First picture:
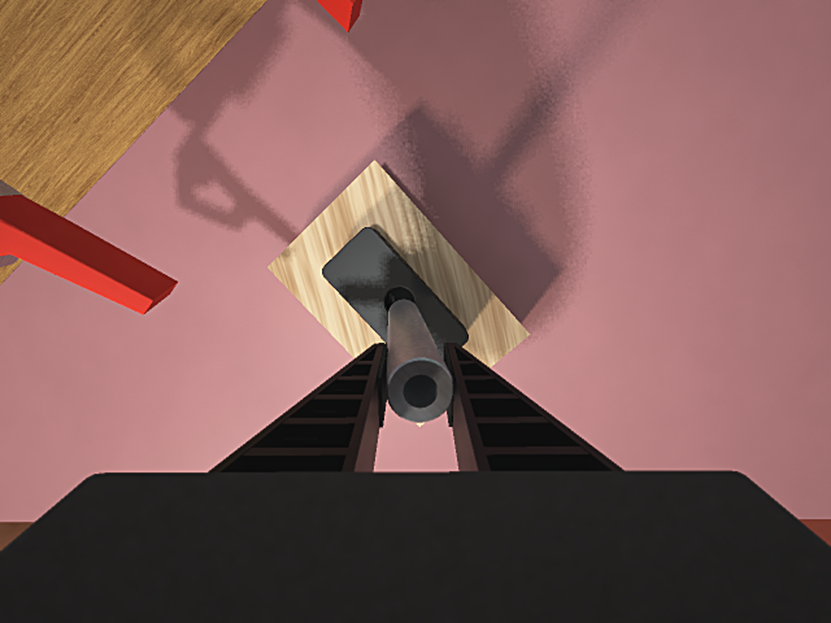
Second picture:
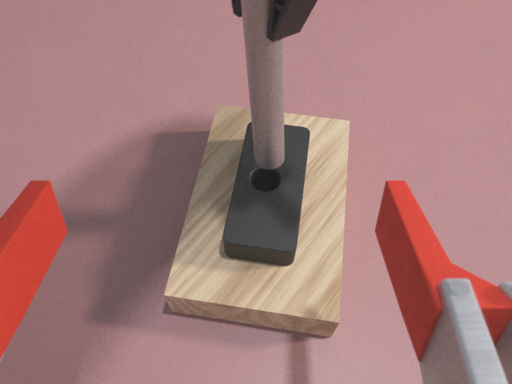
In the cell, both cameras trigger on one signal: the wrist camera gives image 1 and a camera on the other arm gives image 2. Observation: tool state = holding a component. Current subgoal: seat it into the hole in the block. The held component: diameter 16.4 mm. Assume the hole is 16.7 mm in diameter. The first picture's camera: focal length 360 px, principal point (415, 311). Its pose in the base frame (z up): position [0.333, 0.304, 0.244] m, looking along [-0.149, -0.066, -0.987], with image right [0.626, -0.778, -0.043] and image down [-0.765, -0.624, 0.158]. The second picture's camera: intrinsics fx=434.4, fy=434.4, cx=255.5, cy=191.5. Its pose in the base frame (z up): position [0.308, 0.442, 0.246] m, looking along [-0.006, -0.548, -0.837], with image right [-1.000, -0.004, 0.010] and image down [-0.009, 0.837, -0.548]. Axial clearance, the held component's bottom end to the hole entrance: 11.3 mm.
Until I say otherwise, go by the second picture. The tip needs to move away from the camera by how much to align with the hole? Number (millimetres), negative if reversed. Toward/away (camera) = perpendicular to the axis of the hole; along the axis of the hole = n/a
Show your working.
Tip at (269, 158), hole at (265, 178)
Gap along the axis ≈ 11.3 mm
Pushed straight in, it lands at (268, 170)
Its miss has a component of 8.2 px farther from the camera
Scale that way ≈ 1.43 px/mm
Offset = 8.2 / 1.43 = 5.7 mm
Final answer: -5.7
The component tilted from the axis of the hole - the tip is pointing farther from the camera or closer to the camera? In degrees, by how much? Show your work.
If it were straight, the component would be seen about 38° from end-on
It's seen about 43° from end-on
Its rear end leans 43 - 38 = 5° farther from the camera, so its tip points closer to the camera
Final answer: closer, 5°
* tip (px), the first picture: (403, 314)
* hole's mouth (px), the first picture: (399, 302)
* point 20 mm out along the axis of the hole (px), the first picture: (396, 307)
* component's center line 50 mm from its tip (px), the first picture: (408, 336)
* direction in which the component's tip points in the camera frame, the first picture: [-0.07, -0.16, 0.98]
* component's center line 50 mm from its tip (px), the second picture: (266, 84)
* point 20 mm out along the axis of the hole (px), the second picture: (266, 156)
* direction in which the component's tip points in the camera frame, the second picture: [0.06, 0.62, 0.78]
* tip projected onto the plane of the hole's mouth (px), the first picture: (405, 311)
